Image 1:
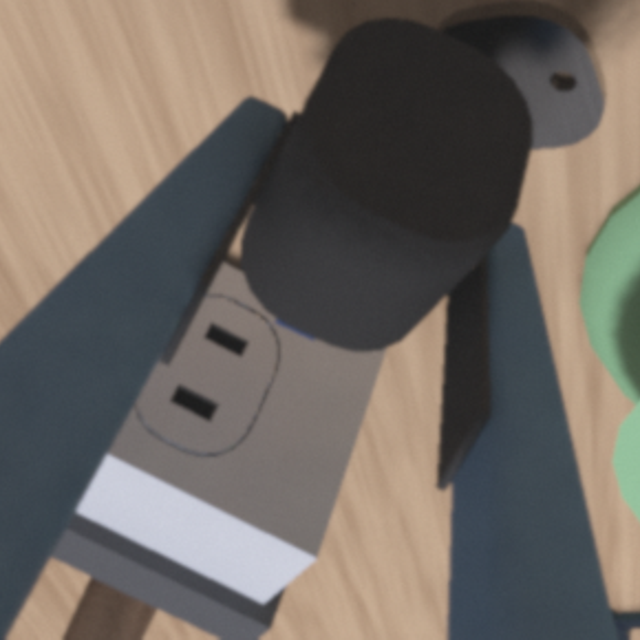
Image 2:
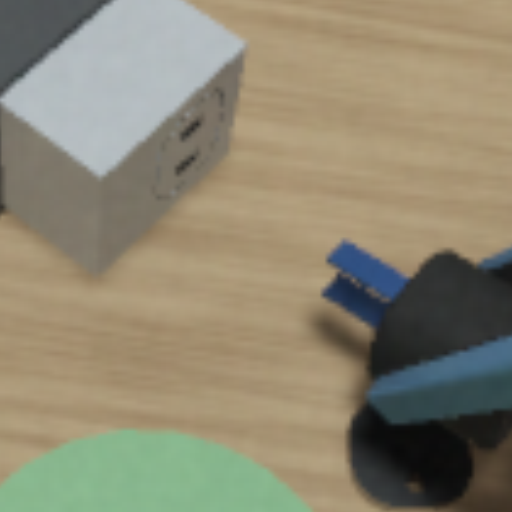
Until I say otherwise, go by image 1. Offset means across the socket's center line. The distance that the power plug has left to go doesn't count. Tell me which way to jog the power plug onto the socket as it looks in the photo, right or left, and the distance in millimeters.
Left, 4.8 millimeters

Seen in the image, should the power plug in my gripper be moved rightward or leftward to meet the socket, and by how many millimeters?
Leftward, 4.8 mm

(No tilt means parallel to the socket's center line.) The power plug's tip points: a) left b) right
b

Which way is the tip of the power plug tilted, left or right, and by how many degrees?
Right, 2.6 degrees

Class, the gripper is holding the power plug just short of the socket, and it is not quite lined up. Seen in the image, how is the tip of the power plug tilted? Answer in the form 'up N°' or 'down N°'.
up 4.5°

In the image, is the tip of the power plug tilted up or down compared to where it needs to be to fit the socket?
up

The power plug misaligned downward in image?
Yes
